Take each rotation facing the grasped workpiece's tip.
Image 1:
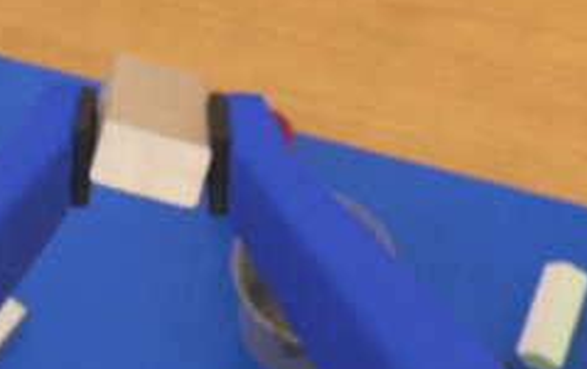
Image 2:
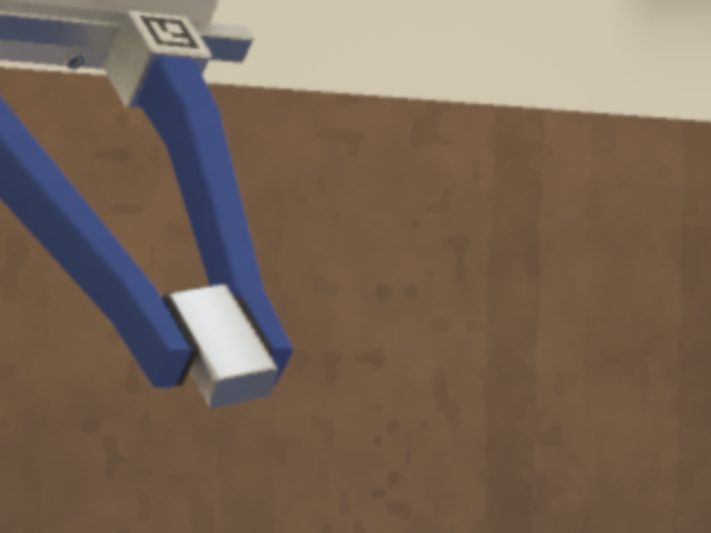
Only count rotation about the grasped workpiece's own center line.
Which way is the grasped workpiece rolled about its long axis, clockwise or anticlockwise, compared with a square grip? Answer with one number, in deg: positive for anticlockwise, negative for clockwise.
13
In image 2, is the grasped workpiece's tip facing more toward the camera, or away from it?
toward
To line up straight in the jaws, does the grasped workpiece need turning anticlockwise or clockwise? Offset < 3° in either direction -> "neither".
clockwise
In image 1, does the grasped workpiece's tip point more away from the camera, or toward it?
away
